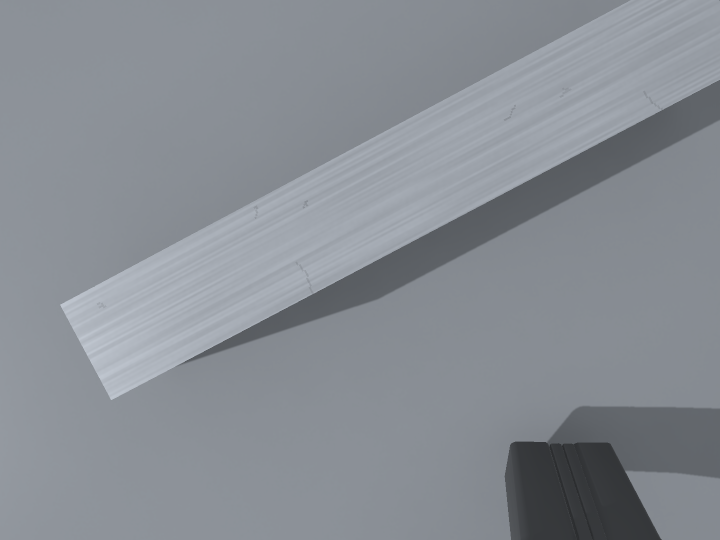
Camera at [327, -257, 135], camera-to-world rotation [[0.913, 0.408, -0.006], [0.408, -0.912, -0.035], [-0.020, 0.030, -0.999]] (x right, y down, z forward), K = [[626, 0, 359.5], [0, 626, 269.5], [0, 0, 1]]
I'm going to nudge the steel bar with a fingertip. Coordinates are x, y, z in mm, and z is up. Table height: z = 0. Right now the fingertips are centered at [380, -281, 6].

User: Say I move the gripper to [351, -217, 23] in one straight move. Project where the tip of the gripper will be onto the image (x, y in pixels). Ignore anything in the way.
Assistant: [589, 103]

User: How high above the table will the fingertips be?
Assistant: 23 mm

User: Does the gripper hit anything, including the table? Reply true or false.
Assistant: true

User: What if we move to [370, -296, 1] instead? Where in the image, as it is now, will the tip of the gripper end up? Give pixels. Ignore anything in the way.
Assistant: [480, 501]
